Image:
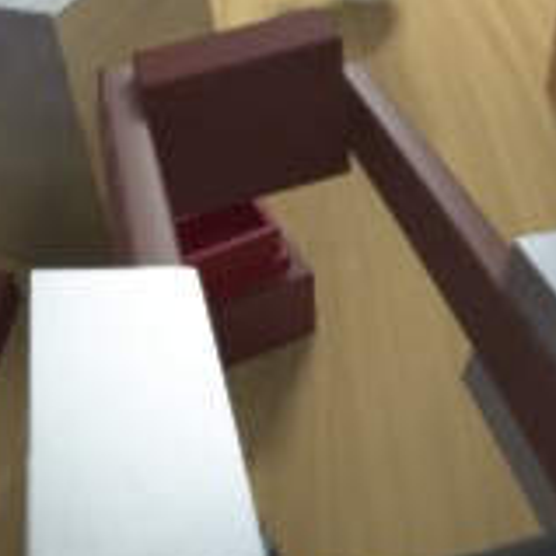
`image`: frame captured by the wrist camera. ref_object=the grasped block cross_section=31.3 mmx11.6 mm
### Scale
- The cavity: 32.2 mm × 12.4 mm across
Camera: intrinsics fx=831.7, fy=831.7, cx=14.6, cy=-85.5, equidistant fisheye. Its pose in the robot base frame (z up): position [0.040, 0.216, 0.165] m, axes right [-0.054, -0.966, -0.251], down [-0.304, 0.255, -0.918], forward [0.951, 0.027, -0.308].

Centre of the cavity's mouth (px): [194, 234]
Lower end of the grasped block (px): [253, 179]
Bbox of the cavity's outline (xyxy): [119, 194, 269, 275]
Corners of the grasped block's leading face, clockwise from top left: [163, 182], [328, 139], [347, 173], [171, 219]
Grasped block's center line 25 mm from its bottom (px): [235, 55]
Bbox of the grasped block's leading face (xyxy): [163, 139, 347, 219]
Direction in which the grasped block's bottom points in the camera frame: [0.25, 0.92, 0.31]
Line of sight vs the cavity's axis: 48 degrees
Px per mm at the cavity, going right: 4.4
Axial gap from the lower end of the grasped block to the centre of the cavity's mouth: 38.6 mm
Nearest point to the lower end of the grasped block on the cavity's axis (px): [167, 95]
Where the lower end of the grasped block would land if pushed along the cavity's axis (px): [271, 325]

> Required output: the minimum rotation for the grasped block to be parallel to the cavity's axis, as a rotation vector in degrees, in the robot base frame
[0, 0, 0]

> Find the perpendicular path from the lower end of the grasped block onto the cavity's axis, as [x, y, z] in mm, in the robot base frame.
[33.2, 8.0, 0.0]

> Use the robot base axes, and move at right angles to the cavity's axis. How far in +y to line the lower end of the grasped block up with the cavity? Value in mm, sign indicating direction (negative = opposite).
8.0

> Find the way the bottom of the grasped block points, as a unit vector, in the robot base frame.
[0.00, 0.00, -1.00]

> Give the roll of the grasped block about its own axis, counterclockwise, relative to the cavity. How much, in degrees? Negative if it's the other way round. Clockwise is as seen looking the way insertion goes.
-11

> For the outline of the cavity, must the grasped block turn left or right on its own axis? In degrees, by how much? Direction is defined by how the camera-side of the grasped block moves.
Right, 11 degrees

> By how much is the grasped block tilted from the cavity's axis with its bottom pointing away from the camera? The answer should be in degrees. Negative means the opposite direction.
0

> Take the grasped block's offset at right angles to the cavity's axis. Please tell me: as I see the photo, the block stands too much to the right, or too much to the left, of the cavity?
Too much to the right

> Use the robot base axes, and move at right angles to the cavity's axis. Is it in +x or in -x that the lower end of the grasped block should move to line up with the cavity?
+x

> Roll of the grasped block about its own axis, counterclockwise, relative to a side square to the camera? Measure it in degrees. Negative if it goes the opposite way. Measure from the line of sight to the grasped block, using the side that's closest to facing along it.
9

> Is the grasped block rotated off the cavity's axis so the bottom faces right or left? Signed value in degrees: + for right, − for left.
0

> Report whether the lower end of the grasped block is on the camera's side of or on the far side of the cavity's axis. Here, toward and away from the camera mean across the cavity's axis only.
Camera's side

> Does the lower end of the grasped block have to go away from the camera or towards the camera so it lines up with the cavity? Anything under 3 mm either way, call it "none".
Away
